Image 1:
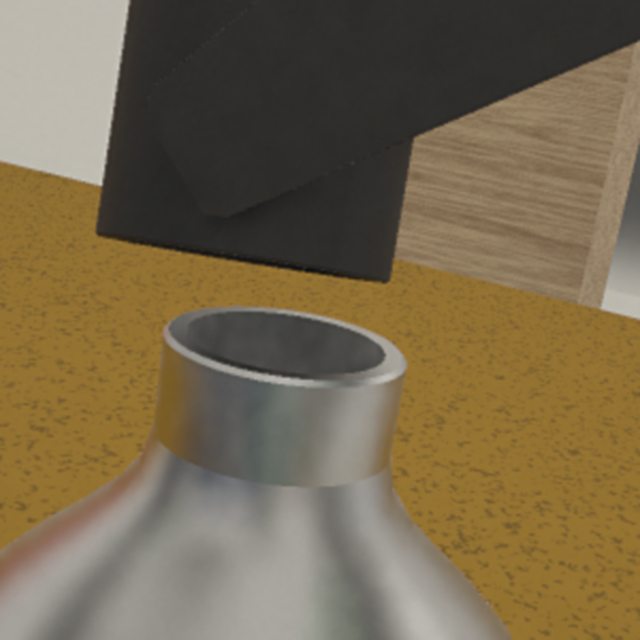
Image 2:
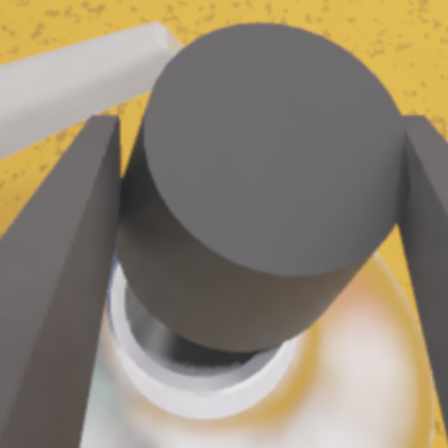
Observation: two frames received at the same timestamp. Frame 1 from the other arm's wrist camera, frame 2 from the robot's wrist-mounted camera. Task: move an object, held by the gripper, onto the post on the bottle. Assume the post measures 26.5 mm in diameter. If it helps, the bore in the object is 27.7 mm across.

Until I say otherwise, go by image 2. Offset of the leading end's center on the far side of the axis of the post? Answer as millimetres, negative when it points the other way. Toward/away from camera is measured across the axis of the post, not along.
+6
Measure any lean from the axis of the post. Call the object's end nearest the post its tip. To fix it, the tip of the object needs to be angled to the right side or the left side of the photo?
It needs to be angled to the right side.
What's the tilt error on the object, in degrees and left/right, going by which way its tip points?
14° left
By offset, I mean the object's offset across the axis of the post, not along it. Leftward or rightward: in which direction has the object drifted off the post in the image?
Rightward
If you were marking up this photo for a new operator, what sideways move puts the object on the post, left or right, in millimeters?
Left, 5 mm
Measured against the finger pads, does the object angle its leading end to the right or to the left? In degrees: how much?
Left, 13 degrees
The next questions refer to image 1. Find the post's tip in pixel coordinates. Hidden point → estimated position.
(286, 340)
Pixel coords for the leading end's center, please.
(243, 260)
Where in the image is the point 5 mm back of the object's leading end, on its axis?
(250, 214)
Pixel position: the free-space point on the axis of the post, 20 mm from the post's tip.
(312, 155)
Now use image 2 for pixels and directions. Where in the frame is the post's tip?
(203, 294)
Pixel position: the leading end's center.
(231, 228)
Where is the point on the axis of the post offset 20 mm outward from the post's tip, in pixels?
(195, 237)
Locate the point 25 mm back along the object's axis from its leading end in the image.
(278, 144)
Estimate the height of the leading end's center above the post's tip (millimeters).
7 mm
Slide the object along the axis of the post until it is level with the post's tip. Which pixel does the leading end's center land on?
(232, 248)
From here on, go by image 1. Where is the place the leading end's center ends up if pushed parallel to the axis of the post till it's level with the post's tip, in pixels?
(235, 321)
